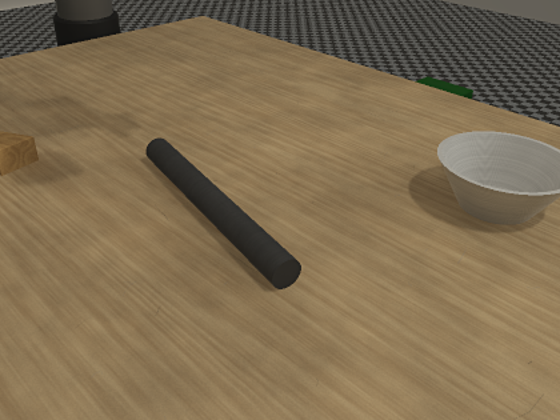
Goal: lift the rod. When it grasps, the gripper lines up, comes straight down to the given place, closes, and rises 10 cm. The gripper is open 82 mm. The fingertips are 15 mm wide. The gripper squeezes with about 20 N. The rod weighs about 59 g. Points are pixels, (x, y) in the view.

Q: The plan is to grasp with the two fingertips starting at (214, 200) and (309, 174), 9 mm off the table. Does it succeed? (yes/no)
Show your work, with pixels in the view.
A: Way in: a finger hits the rod at (205, 184).
Answer: no
